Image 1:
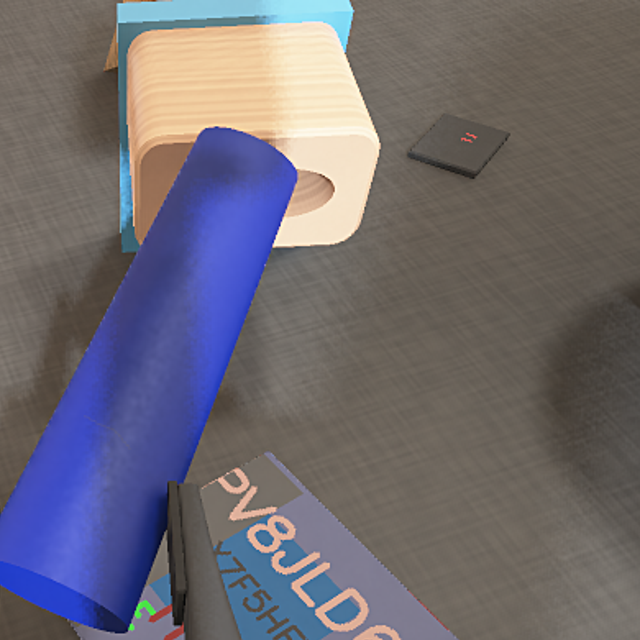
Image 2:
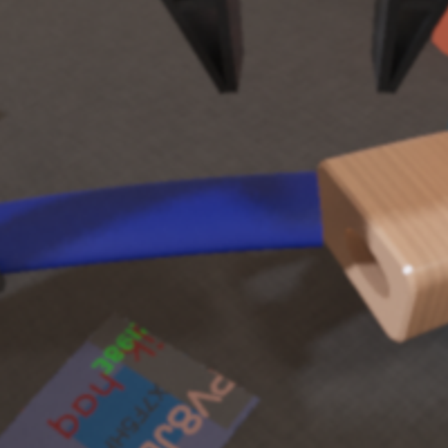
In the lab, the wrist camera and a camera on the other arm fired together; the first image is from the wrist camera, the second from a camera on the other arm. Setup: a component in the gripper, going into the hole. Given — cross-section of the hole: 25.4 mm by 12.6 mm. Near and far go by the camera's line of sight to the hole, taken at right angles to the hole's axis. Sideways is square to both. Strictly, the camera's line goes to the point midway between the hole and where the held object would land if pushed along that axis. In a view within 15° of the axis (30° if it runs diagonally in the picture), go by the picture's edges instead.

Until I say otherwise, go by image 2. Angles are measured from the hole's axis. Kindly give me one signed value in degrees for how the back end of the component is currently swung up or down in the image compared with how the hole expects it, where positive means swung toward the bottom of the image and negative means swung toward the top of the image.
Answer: -15°
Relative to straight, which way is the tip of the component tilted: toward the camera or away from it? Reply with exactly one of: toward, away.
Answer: toward
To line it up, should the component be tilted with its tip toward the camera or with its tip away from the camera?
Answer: Tilt it 14° with its tip away from the camera.
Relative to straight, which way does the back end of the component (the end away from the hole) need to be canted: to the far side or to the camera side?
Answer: Camera side
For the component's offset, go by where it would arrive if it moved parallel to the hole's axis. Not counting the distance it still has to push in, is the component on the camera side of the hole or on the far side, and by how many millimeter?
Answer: On the camera side, 5.4 mm.
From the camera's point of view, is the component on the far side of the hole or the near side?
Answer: The near side
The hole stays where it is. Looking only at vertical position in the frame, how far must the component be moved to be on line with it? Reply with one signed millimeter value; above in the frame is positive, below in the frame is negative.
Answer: -17.7 mm
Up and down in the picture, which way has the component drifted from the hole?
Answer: Up
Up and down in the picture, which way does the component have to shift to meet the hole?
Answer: Down
